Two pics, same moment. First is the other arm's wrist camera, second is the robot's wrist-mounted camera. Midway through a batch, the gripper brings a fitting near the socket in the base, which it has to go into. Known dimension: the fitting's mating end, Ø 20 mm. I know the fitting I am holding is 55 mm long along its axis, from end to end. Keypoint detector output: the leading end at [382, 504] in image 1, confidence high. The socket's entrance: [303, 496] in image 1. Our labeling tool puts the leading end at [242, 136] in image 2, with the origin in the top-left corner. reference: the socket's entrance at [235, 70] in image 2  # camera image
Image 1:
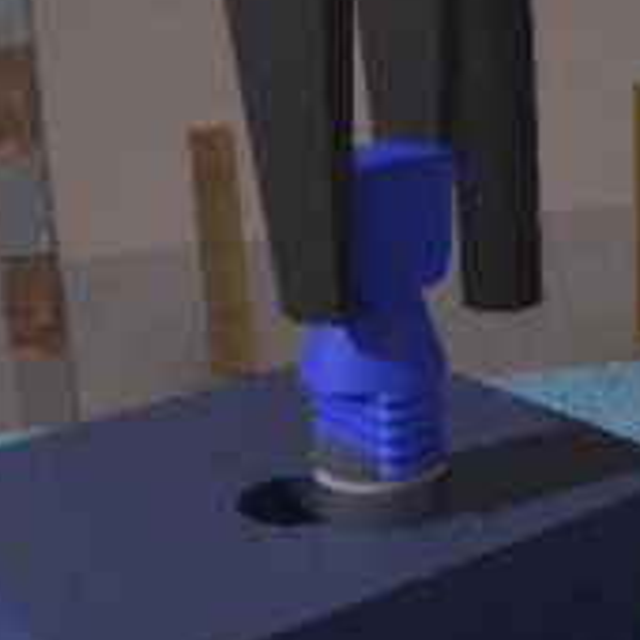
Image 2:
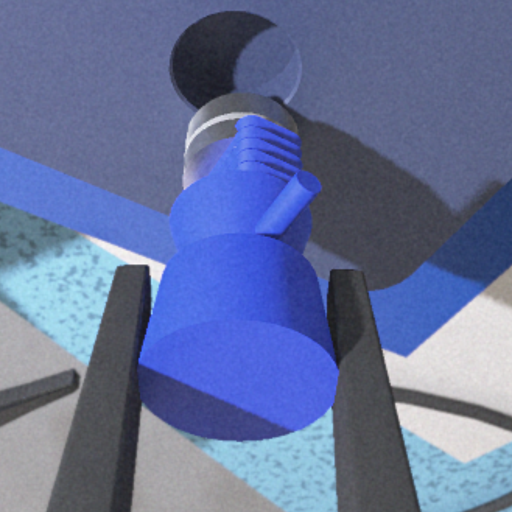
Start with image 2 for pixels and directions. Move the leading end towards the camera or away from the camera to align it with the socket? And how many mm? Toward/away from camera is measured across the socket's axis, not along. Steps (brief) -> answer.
Image 2: leading end at [242, 136], socket at [235, 70]
Image 1: leading end at [382, 504], socket at [303, 496]
Let g be the gap along the axis, d the offset away from image 2's camera, and s the offset to the right in image 2
s ≈ 1.6 mm
In image 2 it looks 11.4 mm out along the axis: 0.56 g + 0.83 d - 0.01 s = 11.4
In image 1 it looks -2.3 mm out along the axis: 0.92 g - 0.22 d + 0.34 s = -2.3
Solving: g = 0.2 mm, d = 13.6 mm
Final answer: 13.6 mm towards
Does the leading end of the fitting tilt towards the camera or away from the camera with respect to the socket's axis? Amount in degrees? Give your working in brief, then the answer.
Leading end at [242, 136]
50 mm back along its center line: [237, 358]
If it were straight, that would be at [237, 358]
The difference has a component of 0.0 px away from the camera
At about 4.37 px/mm, that's 0.0 / 4.37 = 0.0 mm
Its back end leans asin(0.0 / 50) = 0° that way
Final answer: 0°
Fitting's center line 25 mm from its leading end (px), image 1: [372, 353]
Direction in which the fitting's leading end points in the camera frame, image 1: [0.05, 0.94, 0.34]
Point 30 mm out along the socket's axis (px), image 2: [231, 190]
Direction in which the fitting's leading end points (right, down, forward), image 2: [0.02, -0.74, 0.67]
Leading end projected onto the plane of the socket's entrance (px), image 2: [242, 136]
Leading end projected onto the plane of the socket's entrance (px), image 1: [382, 504]
